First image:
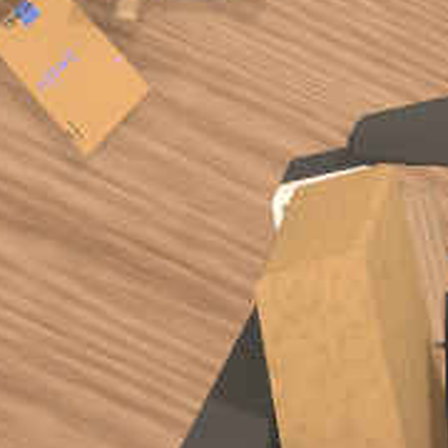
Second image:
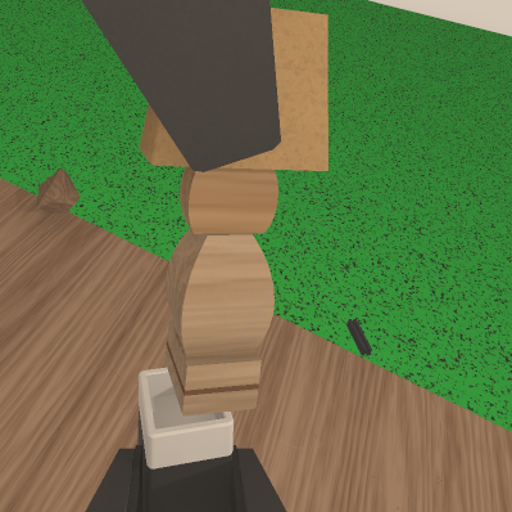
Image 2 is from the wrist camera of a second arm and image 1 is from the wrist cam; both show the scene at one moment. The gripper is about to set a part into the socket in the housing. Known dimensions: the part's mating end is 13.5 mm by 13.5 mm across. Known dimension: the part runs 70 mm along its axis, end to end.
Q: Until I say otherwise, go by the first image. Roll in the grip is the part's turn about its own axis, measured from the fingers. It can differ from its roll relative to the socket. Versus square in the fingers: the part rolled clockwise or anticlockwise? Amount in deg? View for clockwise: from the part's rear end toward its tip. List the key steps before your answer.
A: Across its tip, its midline runs from [364, 253] to [442, 231]
Square in the fingers, that would run from [362, 241] to [444, 243]
So it's rolled about 14° anticlockwise
Answer: 14° anticlockwise
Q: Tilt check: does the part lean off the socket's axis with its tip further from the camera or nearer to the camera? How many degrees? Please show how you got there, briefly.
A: If it were straight, the part would be seen about 17° from end-on
It's seen about 13° from end-on
Its rear end leans 17 - 13 = 4° nearer to the camera, so its tip points further from the camera
Answer: 4° further
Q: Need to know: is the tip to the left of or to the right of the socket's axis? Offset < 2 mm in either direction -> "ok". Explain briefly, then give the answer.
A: Tip at [403, 242], socket at [329, 244]
Gap along the axis ≈ 12.7 mm
Pushed straight in, it lands at [403, 215]
Its miss has a component of 69.9 px to the right
Scale that way ≈ 5.94 px/mm
Offset = 69.9 / 5.94 = 11.8 mm
Answer: right
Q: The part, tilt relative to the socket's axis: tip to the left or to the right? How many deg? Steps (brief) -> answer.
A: Tip at [403, 242]
50 mm back along its center line: [366, 357]
If it were straight, that would be at [399, 406]
The difference has a component of 38.4 px to the left
At about 9.36 px/mm, that's 38.4 / 9.36 = 4.1 mm
Its rear end leans asin(4.1 / 50) = 5° that way, so its tip points to the right
Answer: 5° right
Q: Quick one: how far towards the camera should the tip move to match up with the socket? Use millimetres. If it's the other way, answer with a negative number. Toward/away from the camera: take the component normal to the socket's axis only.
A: -6.2
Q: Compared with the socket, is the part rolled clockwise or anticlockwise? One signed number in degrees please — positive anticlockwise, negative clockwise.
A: 3
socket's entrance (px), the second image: [183, 394]
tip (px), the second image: [207, 385]
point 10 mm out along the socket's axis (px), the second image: [184, 350]
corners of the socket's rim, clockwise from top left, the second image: [146, 374], [207, 366], [224, 417], [155, 428]
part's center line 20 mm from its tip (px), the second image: [219, 279]
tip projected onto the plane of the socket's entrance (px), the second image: [206, 448]
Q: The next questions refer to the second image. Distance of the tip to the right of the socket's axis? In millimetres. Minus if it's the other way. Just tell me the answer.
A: 4.8
